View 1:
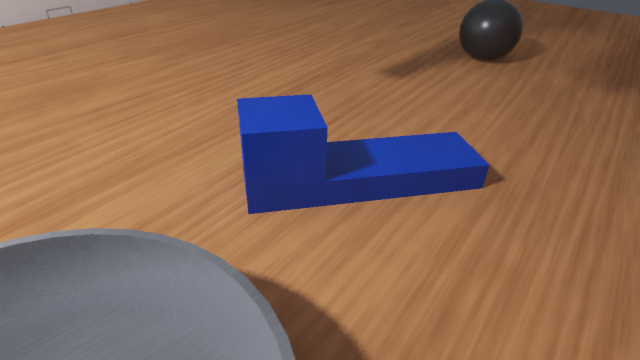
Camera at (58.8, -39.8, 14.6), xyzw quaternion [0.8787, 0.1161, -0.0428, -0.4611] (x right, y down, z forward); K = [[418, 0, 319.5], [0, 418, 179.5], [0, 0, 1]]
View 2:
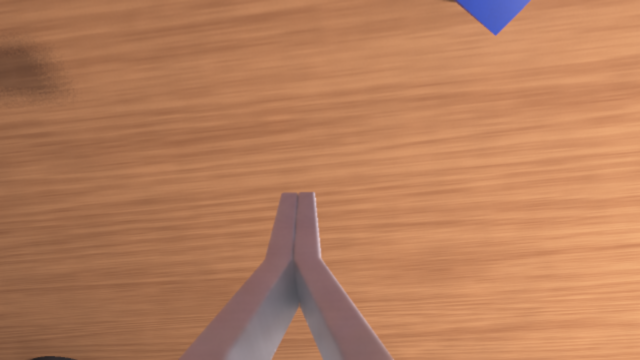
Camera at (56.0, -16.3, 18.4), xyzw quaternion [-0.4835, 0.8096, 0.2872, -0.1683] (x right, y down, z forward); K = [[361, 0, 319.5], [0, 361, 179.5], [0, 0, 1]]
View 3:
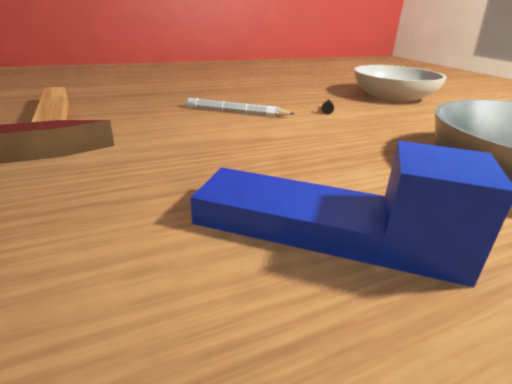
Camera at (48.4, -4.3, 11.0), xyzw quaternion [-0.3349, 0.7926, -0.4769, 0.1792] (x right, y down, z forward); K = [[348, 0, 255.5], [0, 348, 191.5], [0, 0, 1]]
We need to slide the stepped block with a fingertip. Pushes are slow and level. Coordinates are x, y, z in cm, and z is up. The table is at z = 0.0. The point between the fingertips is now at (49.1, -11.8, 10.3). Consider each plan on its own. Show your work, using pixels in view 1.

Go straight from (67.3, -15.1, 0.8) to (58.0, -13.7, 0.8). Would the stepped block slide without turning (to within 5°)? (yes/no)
Center of mass: (334, 158)
Path: (541, 166) to (393, 135)
Looking along the push, its line passes 6.0 cm right of the center of mass.
Pushing on the right turns it counterclockwise.
Answer: no

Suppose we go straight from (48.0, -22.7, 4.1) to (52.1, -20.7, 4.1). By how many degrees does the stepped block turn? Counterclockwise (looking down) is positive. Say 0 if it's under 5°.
Center of mass: (334, 158)
Path: (190, 131) to (279, 125)
Looking along the push, its line passes 0.1 cm left of the center of mass.
That leaves almost no lever to turn it.
Answer: 0
